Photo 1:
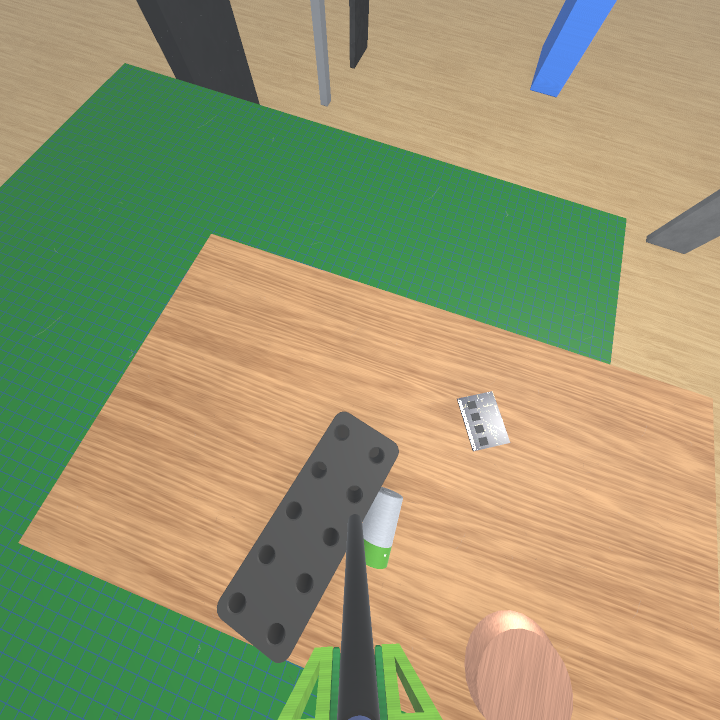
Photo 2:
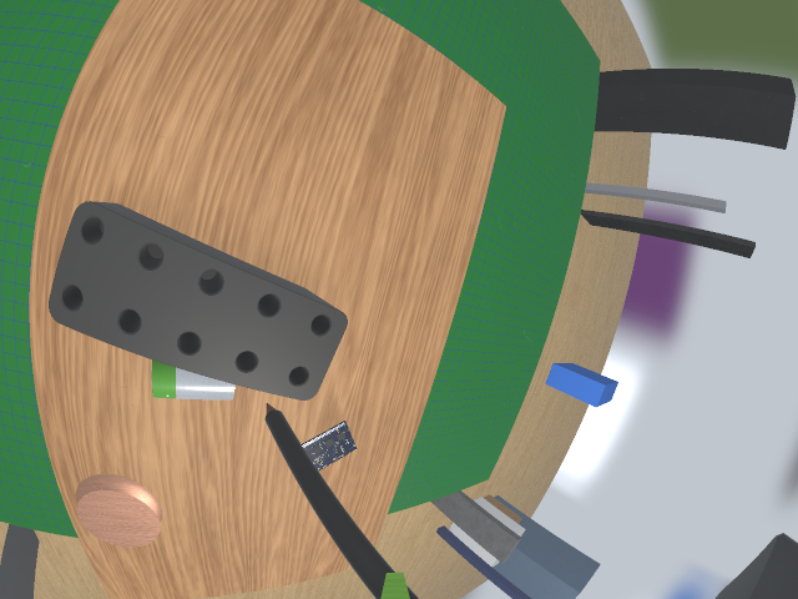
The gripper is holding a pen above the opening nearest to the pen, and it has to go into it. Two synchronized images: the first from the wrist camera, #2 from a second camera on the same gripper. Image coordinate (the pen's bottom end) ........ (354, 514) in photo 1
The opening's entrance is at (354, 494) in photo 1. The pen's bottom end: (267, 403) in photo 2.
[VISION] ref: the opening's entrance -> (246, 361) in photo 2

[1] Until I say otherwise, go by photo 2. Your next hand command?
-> It's lined up and straight, so push it straight in.
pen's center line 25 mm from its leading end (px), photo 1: (355, 530)
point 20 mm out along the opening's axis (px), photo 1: (354, 501)
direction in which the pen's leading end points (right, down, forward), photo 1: [-0.03, 0.26, 0.97]
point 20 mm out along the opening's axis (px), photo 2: (254, 377)
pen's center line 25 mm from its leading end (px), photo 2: (283, 434)
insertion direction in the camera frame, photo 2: [-0.58, -0.25, 0.78]
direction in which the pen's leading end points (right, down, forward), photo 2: [-0.58, -0.25, 0.78]
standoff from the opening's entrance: 47.7 mm
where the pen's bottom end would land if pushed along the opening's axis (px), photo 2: (246, 361)
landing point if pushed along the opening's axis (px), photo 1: (354, 494)
